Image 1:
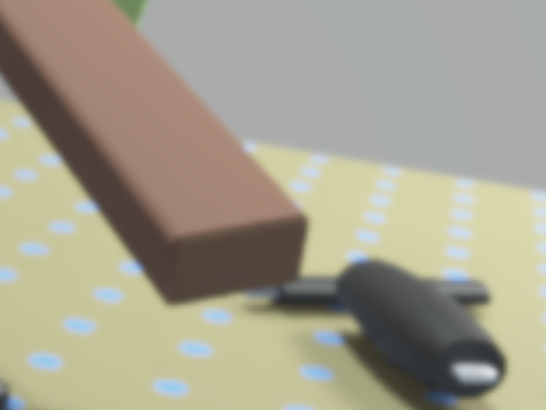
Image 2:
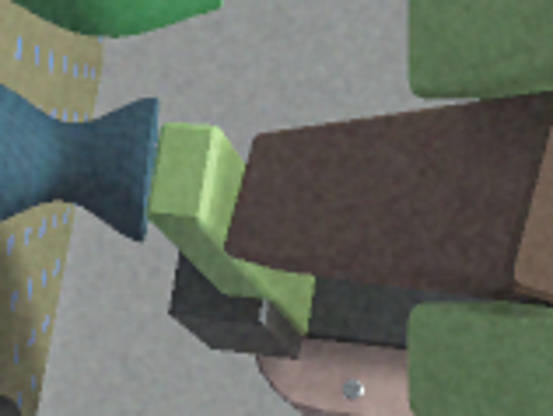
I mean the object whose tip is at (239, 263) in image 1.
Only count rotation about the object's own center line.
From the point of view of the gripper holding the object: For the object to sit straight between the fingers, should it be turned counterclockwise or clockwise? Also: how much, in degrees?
Counterclockwise, 16 degrees

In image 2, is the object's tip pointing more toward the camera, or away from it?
Away

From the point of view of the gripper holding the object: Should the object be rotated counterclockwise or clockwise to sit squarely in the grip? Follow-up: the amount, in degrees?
Counterclockwise, 16 degrees

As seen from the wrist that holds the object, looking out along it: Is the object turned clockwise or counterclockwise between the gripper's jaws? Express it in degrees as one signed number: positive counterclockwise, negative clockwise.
-16
